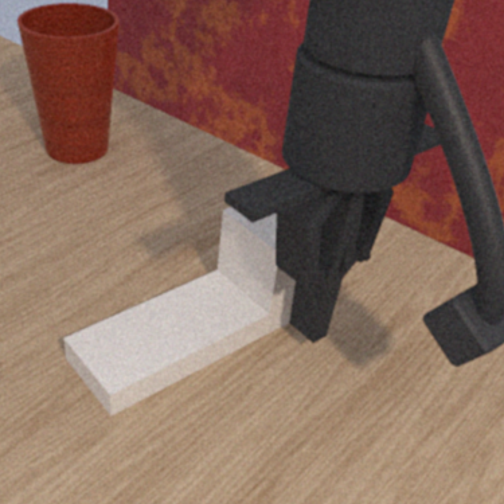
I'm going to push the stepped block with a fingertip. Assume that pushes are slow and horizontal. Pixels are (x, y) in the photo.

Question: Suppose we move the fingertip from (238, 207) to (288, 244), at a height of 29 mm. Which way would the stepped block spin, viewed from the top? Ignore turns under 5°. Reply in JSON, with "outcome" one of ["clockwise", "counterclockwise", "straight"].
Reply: {"outcome": "clockwise"}
